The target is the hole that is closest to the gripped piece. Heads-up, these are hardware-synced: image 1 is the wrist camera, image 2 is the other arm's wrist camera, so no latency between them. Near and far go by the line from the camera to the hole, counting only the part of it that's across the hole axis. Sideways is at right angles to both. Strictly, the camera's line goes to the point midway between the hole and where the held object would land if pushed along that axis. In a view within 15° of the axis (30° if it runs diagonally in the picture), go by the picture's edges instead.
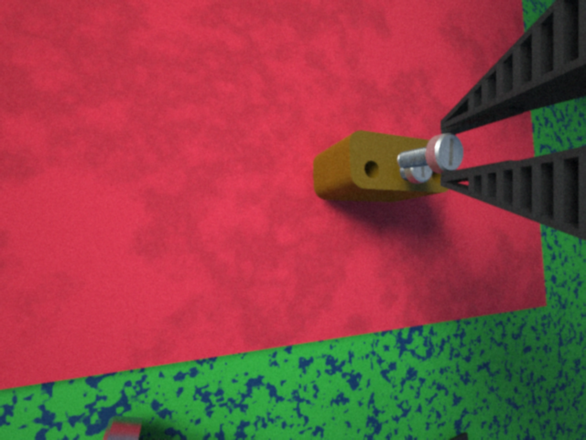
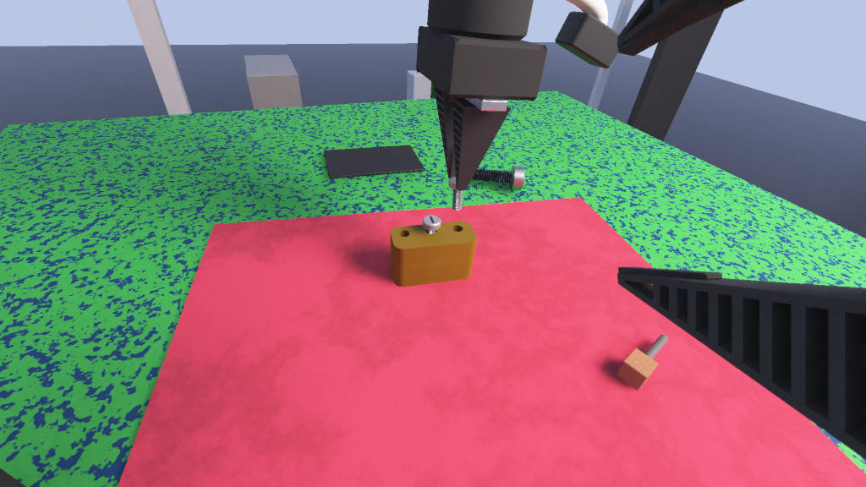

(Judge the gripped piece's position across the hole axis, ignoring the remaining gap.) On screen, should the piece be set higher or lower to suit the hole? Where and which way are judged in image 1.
higher

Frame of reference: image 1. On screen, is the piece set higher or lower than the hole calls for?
lower

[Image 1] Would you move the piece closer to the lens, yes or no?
Yes

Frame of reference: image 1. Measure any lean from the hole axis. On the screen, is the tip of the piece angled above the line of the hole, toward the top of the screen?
Yes
